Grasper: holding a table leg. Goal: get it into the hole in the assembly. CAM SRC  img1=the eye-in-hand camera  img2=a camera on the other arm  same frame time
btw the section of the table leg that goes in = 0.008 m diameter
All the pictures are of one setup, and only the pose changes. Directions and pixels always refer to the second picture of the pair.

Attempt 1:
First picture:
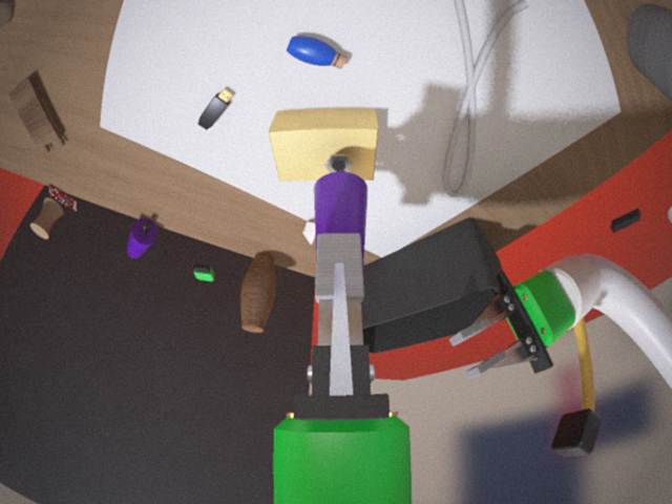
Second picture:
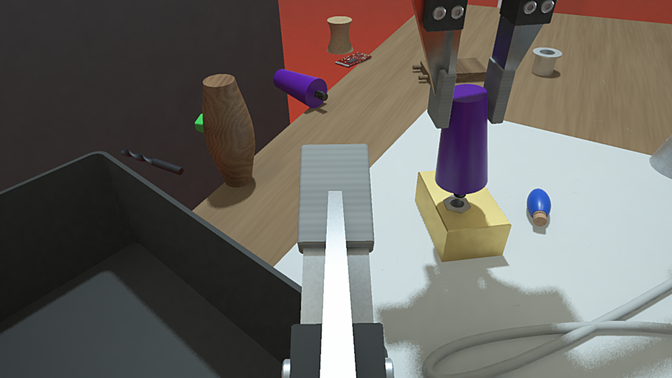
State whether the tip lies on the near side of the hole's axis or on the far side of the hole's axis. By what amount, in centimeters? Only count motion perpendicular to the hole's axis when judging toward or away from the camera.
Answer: Near side, 0.14 cm

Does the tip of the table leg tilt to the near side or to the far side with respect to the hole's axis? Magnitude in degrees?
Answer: Far side, 3°

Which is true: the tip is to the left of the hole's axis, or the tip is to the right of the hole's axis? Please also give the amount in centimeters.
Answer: Right, 0.07 cm

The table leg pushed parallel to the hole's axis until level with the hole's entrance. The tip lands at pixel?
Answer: [457, 204]

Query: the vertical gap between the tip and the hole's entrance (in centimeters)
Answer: 0.82 cm

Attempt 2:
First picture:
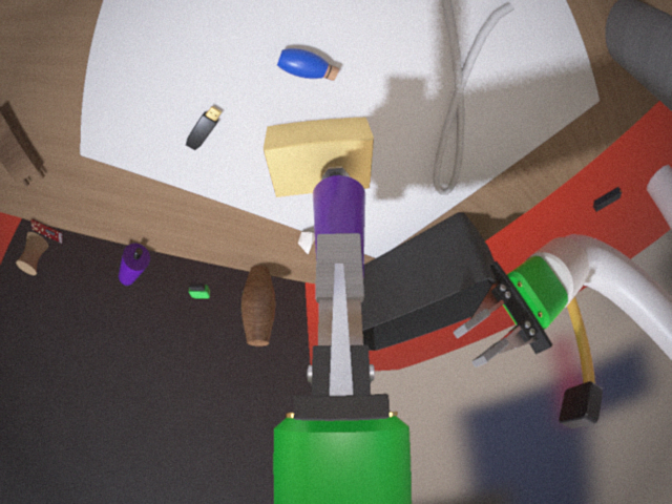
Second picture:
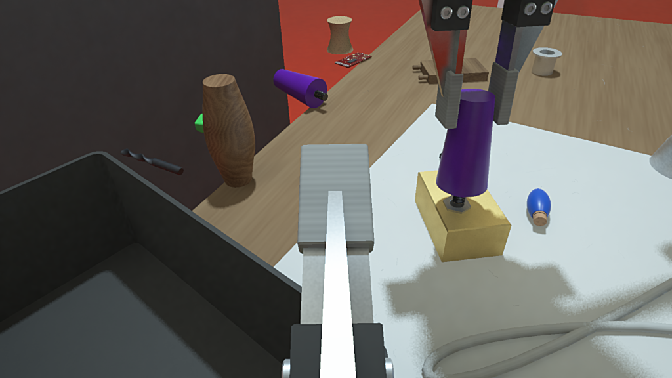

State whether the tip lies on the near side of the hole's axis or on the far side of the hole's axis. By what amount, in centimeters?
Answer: Near side, 0.15 cm

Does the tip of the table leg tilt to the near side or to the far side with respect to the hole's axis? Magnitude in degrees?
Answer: Near side, 5°

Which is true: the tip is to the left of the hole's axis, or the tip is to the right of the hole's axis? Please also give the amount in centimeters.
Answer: Right, 0.07 cm

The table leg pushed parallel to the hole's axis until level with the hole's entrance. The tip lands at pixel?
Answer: [457, 204]

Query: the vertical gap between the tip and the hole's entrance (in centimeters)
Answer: 0.32 cm

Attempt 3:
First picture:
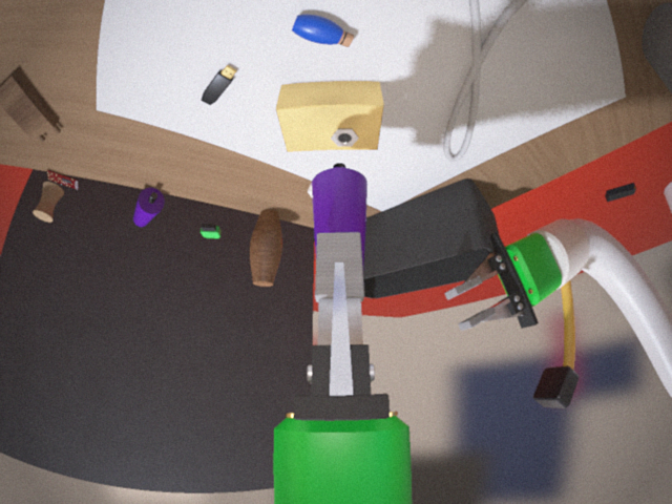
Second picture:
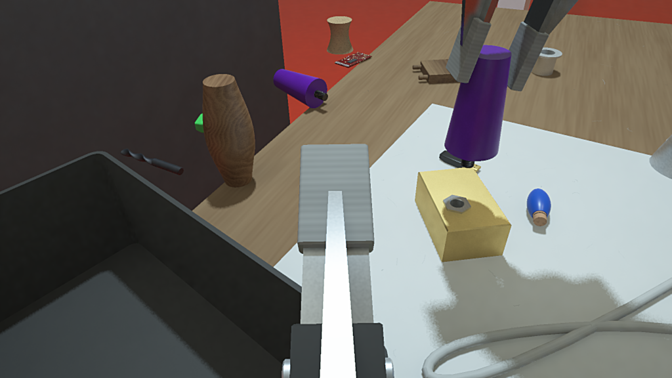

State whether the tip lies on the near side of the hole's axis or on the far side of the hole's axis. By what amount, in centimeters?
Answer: Far side, 0.47 cm

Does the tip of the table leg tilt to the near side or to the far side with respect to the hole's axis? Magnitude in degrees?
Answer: 0°

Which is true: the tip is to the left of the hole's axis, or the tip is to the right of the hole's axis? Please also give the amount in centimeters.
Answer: Right, 0.17 cm

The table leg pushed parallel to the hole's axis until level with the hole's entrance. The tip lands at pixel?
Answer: [460, 199]

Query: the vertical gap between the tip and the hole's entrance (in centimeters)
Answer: 2.68 cm
